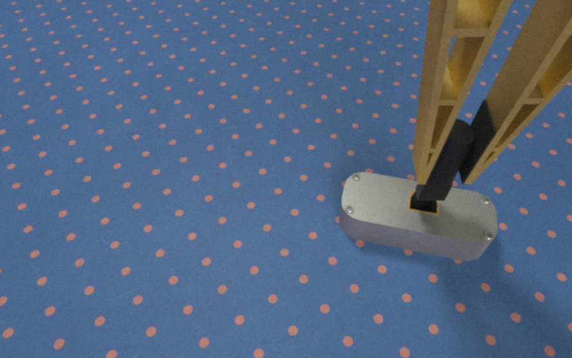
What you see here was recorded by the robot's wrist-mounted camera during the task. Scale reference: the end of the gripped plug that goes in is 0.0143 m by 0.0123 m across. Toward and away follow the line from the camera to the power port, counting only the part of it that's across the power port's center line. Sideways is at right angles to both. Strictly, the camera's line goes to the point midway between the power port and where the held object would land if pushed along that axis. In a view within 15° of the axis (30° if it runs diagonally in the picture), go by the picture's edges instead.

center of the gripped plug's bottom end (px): (428, 191)
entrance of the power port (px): (423, 201)
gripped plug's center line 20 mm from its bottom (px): (439, 168)
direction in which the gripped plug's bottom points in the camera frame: [-0.01, 0.59, 0.81]
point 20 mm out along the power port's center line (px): (432, 180)
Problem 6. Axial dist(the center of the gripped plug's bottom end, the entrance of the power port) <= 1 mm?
no
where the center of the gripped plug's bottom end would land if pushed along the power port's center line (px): (423, 204)
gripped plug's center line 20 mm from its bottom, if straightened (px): (438, 167)
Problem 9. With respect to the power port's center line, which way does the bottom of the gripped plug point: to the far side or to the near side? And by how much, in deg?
1° to the far side
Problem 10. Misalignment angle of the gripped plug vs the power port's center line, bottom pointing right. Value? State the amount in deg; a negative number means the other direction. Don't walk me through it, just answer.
-1
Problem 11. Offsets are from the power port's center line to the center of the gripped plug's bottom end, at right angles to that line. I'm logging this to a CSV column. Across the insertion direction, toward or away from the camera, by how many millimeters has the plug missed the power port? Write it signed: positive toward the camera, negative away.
1.5
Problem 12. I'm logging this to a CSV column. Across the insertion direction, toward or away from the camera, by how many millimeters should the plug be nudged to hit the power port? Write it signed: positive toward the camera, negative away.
-1.5
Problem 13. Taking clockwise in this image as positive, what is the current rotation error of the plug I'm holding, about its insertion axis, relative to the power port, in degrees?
-13°
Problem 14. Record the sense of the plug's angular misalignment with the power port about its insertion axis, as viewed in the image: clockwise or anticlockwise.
anticlockwise
